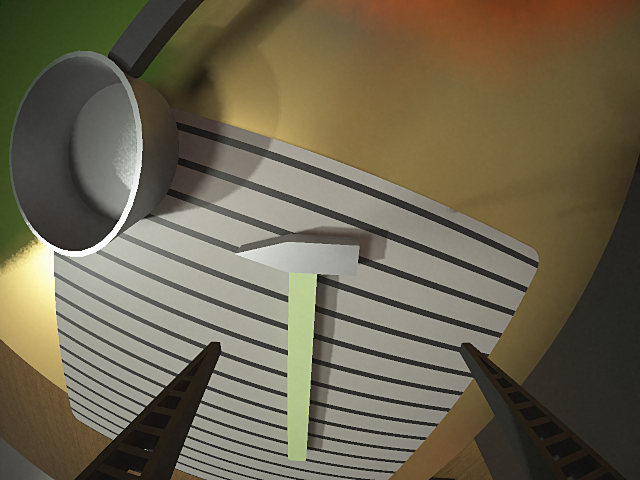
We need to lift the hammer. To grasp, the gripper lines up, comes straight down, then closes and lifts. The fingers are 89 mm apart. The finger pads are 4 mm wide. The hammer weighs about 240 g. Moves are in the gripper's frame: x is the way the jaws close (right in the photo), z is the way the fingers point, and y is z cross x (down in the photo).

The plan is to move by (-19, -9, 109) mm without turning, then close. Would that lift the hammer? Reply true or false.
false

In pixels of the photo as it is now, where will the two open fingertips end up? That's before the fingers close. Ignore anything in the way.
(240, 241) and (372, 243)
